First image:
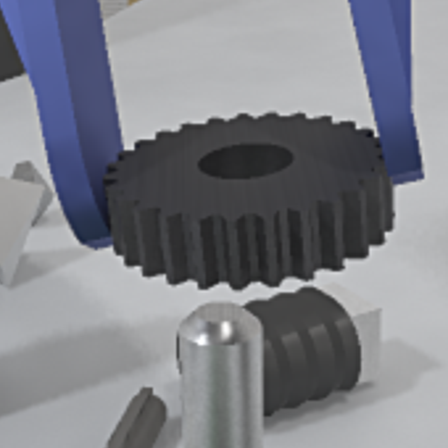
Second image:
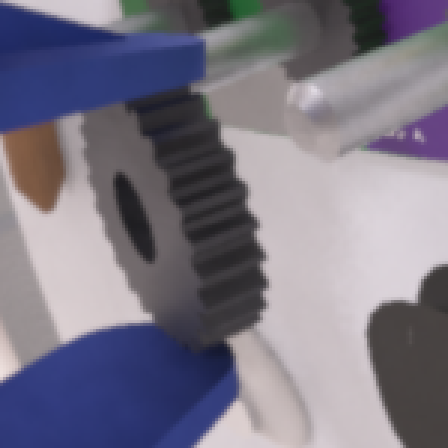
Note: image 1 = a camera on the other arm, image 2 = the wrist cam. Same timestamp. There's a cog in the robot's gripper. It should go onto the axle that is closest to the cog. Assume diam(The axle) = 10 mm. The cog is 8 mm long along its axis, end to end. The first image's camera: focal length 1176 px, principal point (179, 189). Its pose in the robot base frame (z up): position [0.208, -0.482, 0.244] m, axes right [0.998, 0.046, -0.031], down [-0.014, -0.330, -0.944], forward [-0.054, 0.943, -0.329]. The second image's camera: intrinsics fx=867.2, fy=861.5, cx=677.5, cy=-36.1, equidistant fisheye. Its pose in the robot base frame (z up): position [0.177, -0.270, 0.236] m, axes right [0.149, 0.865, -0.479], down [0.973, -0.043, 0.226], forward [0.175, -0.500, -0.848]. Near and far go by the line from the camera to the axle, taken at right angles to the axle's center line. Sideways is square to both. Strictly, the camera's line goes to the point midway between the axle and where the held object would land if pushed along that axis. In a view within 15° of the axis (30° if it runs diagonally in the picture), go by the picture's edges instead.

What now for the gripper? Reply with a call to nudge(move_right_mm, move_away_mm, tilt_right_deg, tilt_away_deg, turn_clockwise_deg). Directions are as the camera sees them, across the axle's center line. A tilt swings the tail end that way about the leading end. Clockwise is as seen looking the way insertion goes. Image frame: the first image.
nudge(-3.9, 5.5, 4, 3, 0)
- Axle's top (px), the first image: (219, 311)
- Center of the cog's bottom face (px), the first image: (251, 224)
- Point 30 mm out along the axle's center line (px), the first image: (214, 67)
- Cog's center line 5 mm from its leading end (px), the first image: (247, 183)
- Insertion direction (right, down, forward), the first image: [0.03, 0.94, 0.33]
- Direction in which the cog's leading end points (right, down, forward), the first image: [0.11, 0.92, 0.38]
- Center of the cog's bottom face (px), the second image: (193, 197)
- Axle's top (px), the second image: (300, 128)
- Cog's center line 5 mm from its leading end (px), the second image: (155, 210)
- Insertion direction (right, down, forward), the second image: [0.48, -0.23, 0.85]
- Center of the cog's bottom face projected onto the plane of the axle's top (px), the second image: (283, 154)
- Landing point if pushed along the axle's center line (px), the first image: (252, 331)
